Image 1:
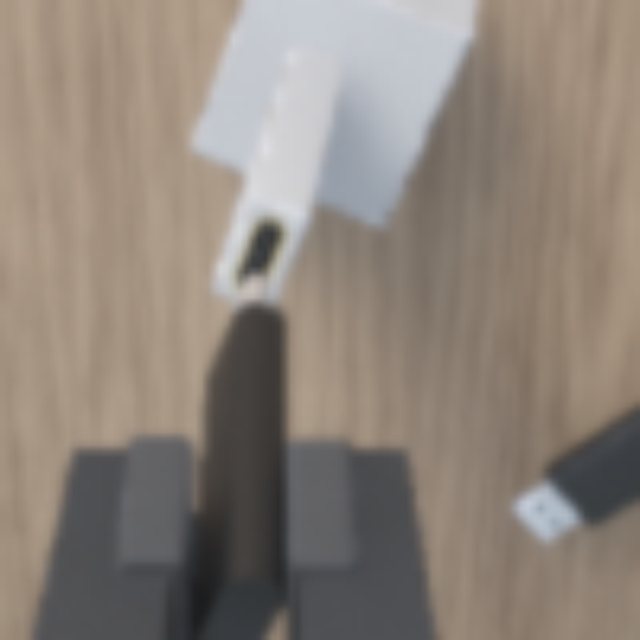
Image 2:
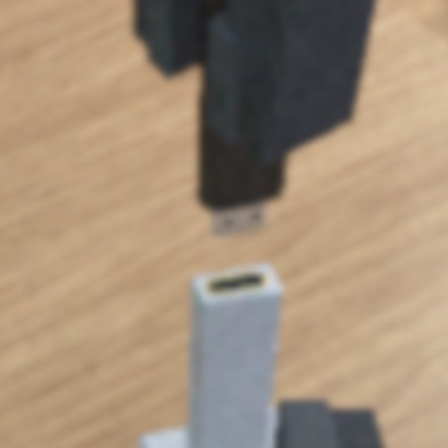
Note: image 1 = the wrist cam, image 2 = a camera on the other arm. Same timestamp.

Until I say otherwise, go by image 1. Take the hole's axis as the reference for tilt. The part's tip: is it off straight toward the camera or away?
Toward, by 3°.
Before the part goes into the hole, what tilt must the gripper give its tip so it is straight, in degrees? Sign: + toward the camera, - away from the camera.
-3°
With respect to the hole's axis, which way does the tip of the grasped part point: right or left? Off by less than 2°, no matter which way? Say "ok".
left
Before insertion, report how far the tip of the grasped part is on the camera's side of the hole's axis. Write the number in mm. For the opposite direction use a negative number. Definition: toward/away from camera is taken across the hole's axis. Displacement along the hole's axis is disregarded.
0
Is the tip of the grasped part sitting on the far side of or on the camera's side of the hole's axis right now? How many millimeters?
0 mm
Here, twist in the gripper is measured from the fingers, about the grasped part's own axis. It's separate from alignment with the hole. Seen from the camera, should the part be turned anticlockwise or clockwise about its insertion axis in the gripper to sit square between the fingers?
Anticlockwise
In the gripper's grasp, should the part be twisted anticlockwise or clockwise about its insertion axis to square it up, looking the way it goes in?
Anticlockwise
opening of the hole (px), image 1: (259, 256)
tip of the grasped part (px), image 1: (246, 308)
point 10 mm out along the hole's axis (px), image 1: (246, 303)
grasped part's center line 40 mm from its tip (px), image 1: (238, 588)
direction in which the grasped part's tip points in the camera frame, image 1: [0.00, -0.67, 0.74]
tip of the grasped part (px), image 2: (238, 228)
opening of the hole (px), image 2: (236, 283)
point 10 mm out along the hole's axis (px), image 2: (239, 230)
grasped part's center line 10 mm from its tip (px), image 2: (241, 179)
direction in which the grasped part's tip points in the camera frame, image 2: [0.02, 0.52, 0.85]
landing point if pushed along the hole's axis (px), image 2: (235, 284)
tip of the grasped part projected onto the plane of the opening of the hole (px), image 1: (260, 258)
